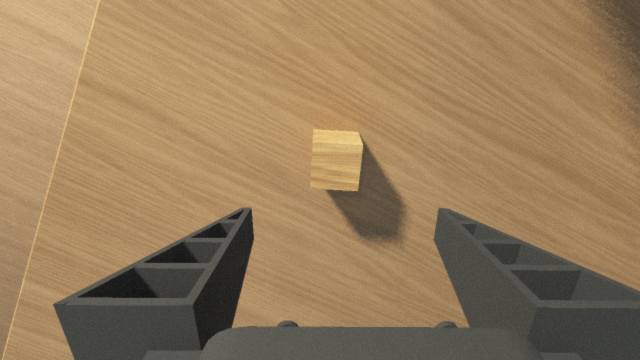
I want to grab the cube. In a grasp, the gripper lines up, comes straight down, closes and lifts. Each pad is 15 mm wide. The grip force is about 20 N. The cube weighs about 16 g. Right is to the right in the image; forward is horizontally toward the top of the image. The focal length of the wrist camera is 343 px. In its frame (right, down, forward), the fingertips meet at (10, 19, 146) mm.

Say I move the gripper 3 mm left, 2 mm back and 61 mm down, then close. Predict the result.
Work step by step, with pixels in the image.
Open fingertips: (267, 173) and (398, 174)
Their height above the table: 35 mm
Way in: clear.
Between the pads: nothing. They close 6 mm short of it.
Answer: The fingers miss it, and close on air.
